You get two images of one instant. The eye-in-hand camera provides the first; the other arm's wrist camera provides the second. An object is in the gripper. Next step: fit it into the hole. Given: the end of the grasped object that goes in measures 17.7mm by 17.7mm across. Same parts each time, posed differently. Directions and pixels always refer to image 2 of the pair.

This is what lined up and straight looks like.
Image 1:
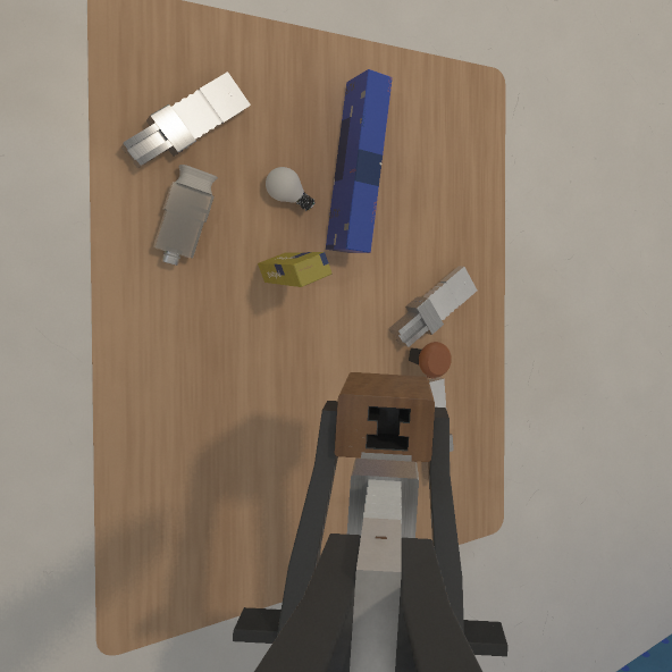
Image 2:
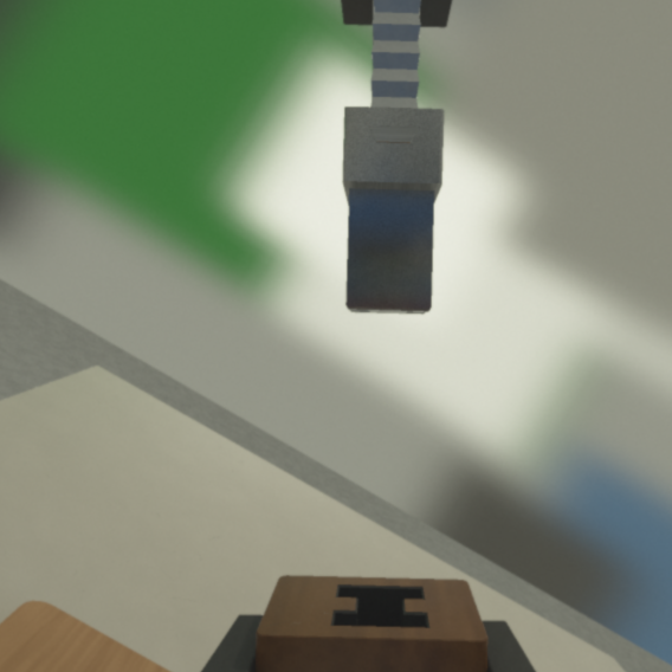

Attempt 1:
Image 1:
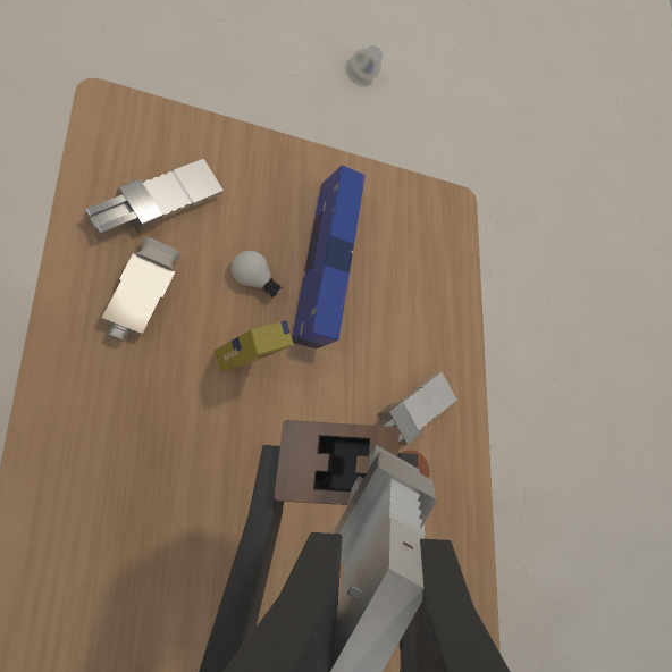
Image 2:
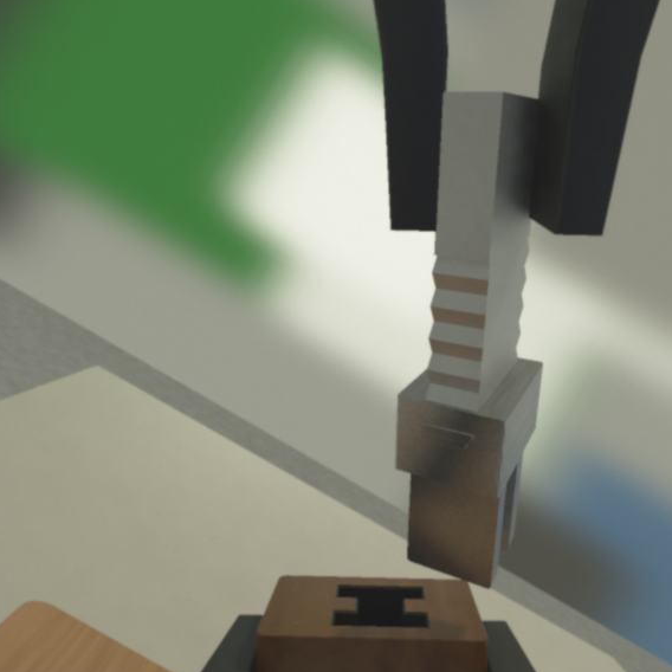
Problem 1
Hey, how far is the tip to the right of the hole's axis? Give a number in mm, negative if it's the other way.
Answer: 17.2
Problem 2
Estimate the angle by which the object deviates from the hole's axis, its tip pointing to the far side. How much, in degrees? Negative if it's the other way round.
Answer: 20
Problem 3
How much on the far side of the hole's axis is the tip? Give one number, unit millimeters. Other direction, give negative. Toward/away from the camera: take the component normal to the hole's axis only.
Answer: -2.8
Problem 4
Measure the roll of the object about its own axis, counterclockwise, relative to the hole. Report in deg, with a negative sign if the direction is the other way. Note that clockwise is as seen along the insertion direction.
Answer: -26
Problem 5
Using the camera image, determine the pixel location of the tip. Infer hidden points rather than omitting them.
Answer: [461, 549]

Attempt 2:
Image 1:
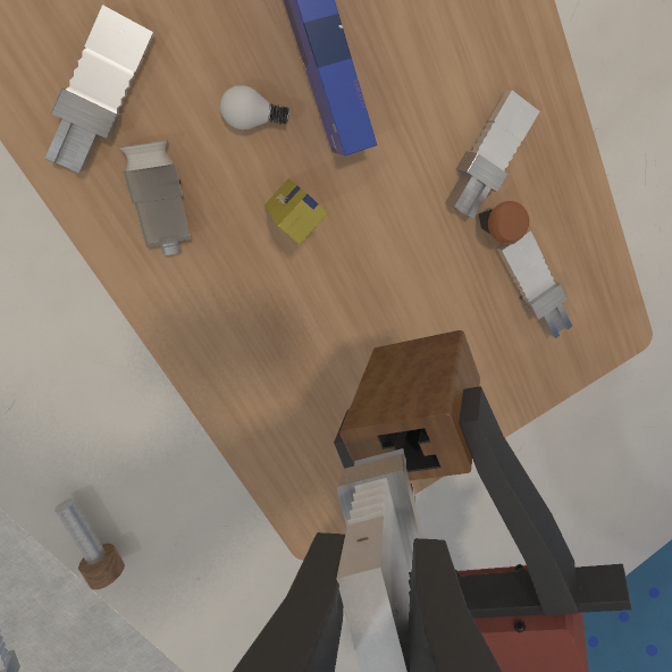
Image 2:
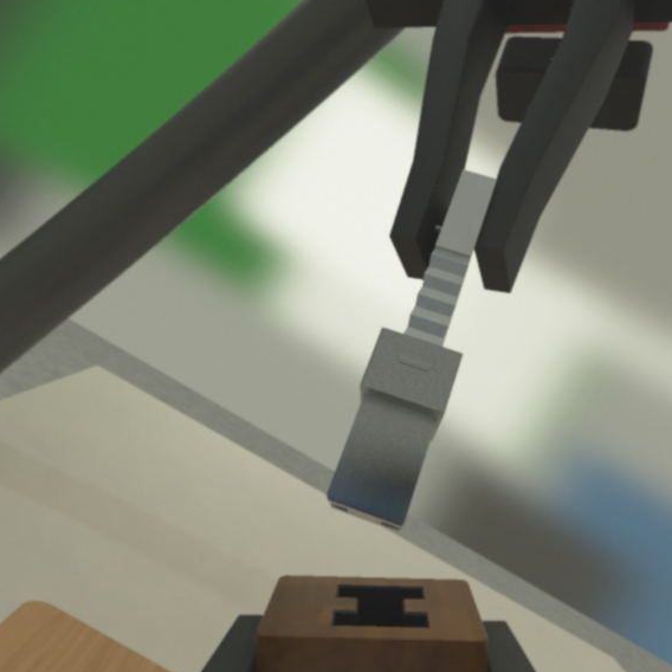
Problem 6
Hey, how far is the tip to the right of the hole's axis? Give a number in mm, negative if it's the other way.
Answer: -4.1
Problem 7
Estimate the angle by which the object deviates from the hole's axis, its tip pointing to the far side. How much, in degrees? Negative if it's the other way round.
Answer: -22
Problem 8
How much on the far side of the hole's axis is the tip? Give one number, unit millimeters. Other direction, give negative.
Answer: 5.0
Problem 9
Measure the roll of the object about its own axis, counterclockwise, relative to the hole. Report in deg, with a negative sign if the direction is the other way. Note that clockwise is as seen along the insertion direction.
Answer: -3
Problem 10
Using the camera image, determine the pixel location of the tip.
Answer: [364, 516]

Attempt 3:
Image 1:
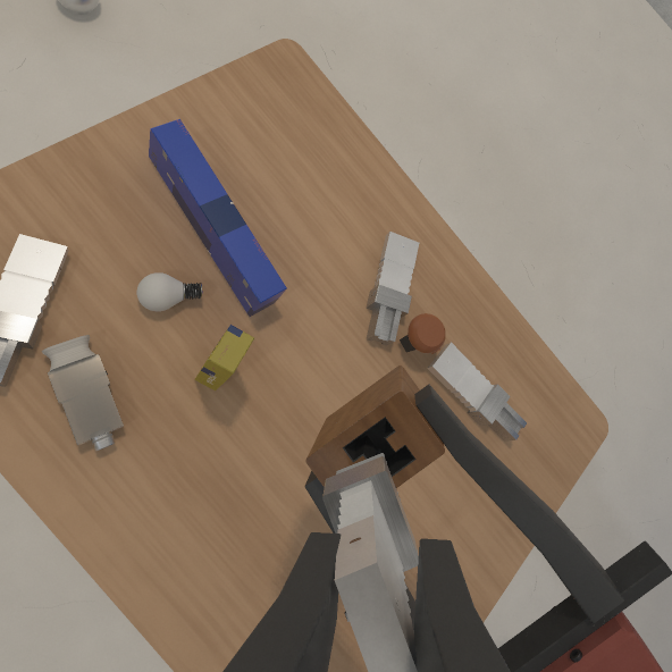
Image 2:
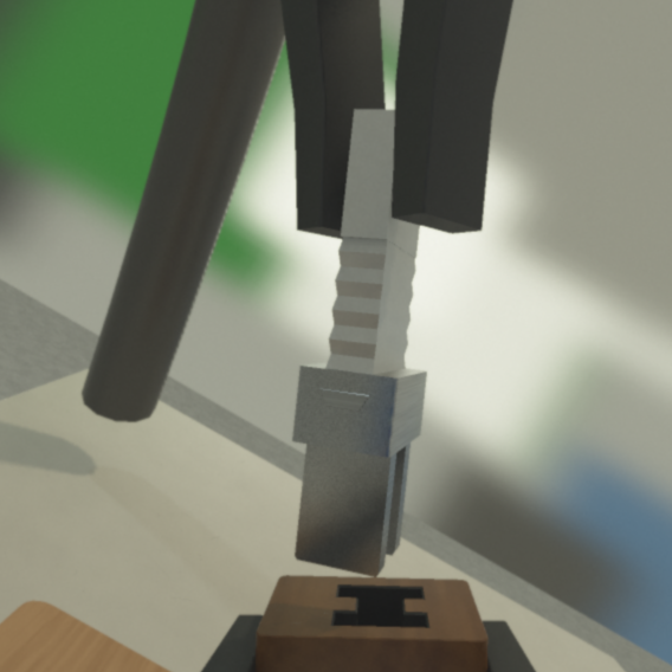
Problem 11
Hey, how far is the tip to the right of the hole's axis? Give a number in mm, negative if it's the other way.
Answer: -7.0
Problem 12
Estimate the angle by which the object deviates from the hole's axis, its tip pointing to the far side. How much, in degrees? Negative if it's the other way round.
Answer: 1
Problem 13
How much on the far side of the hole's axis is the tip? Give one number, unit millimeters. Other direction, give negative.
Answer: -3.6
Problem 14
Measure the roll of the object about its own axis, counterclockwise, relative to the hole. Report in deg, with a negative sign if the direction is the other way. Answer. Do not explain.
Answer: -16
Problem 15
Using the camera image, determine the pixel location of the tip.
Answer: [349, 554]

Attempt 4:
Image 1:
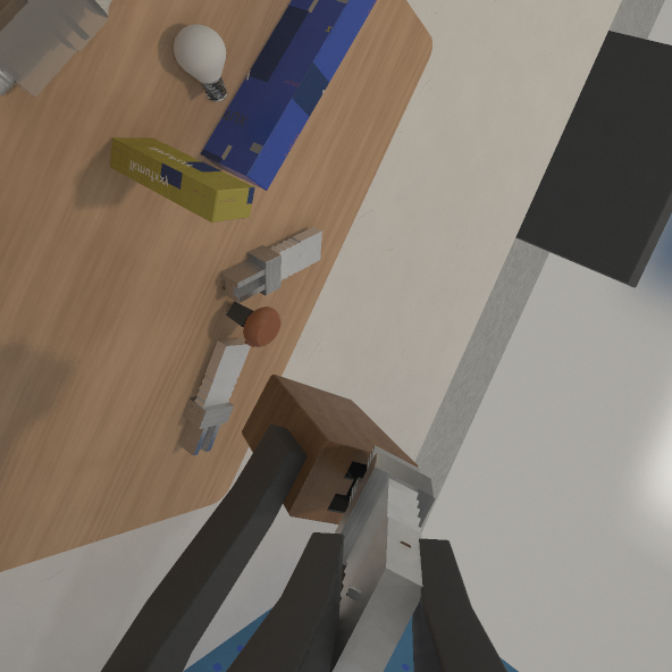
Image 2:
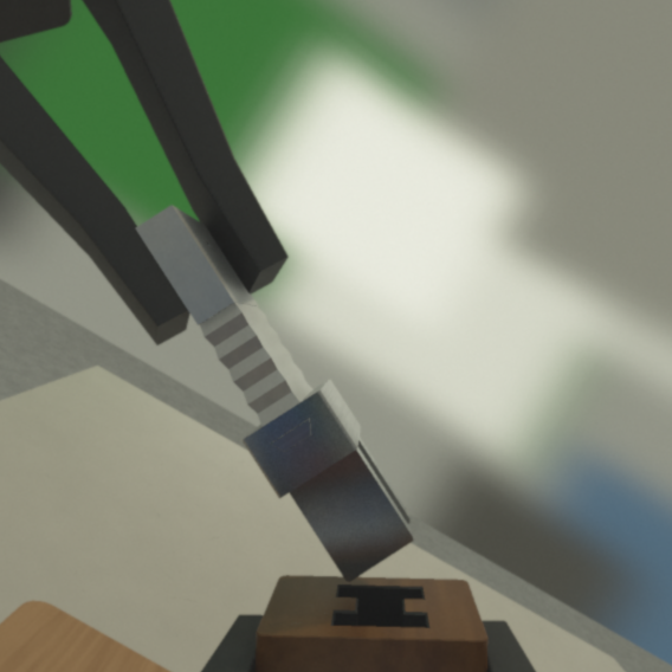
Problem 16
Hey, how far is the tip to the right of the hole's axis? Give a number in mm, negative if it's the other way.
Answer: -0.1
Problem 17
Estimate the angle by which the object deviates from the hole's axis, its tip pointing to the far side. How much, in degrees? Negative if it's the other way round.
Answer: 1
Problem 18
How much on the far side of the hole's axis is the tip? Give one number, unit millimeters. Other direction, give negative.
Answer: 10.5
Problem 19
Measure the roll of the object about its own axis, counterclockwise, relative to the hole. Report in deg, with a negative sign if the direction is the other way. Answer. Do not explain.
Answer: 0
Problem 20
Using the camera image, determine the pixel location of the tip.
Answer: [381, 547]

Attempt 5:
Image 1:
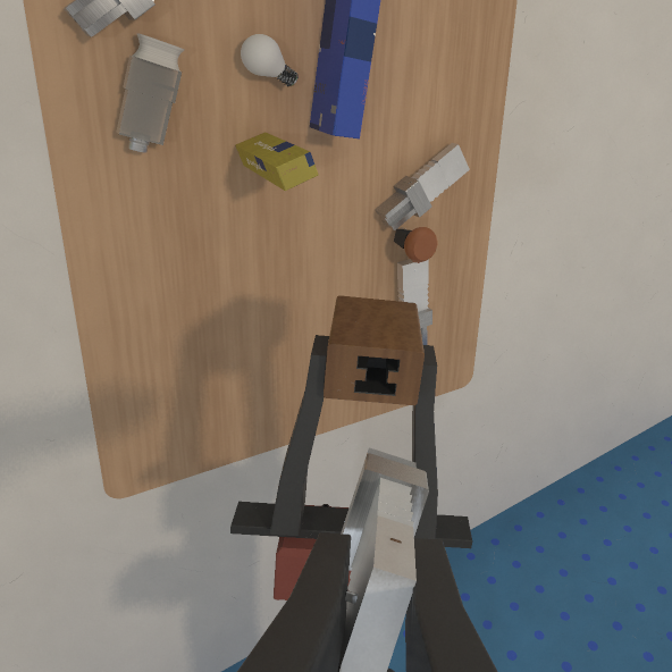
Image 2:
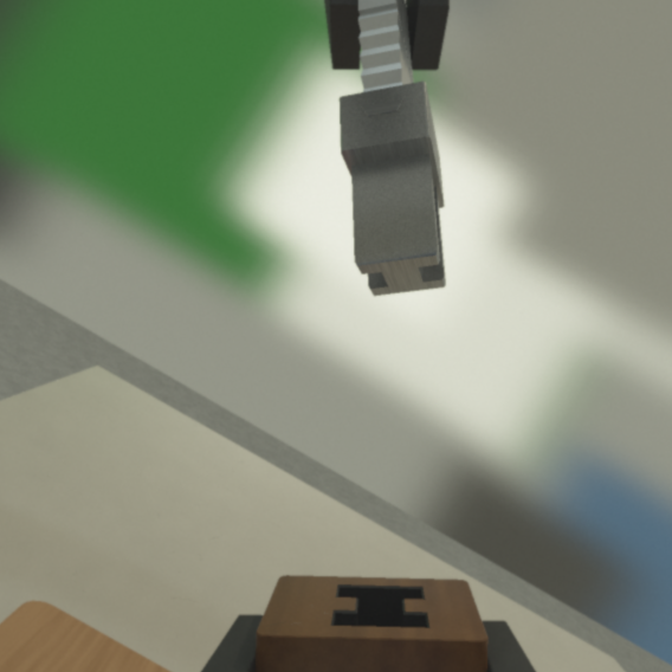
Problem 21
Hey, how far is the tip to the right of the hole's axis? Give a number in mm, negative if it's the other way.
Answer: 3.0
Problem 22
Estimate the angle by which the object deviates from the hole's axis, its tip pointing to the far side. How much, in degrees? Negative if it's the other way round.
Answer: -20
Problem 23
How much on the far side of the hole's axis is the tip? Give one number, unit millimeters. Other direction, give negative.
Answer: 1.1
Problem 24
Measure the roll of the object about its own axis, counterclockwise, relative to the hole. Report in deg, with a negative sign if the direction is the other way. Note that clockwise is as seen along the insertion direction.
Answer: -12
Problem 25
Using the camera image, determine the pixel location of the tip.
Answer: [402, 277]
